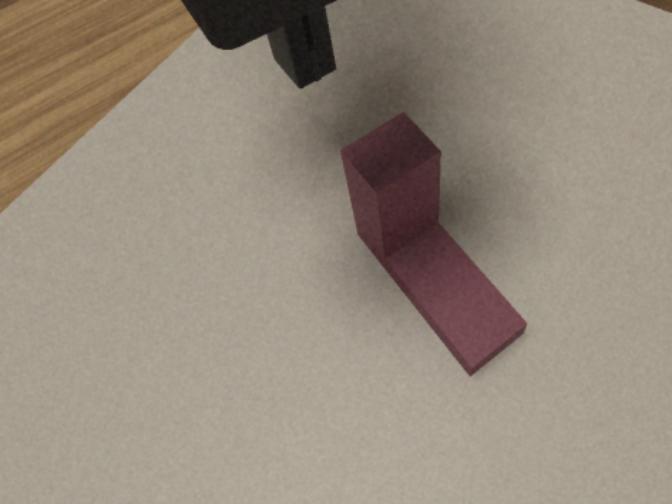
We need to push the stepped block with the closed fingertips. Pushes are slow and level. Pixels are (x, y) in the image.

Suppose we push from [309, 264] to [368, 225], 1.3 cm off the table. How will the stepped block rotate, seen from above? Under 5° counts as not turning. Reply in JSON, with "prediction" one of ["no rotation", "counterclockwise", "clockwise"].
{"prediction": "clockwise"}

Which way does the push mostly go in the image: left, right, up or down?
right
